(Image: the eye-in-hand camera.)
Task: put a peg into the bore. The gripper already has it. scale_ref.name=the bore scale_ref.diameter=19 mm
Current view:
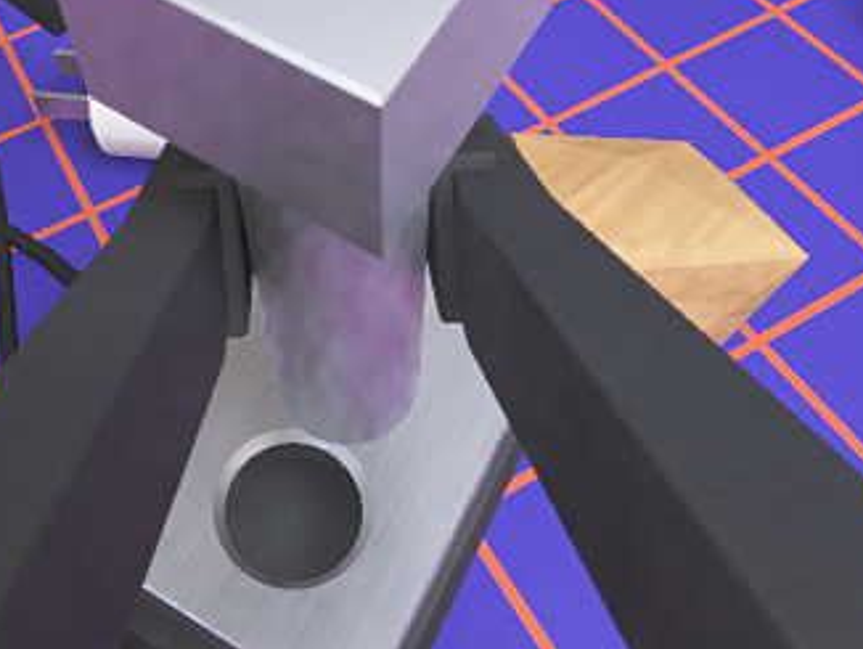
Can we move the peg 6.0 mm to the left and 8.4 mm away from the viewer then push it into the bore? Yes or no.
No. That move goes the wrong way. Swing the peg's back end 4 deg to the right and 5 deg away from the viewer, pivoting on its tip. Shift the peg 6.0 mm to the left and 8.4 mm toward the viewer. Then push it straight in.
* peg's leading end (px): (347, 371)
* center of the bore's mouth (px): (293, 505)
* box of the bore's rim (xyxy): [224, 438, 362, 577]
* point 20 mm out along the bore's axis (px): (295, 441)
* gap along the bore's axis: 22.8 mm
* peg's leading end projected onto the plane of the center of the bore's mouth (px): (340, 448)
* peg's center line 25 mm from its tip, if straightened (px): (356, 266)
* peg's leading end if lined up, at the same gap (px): (295, 431)
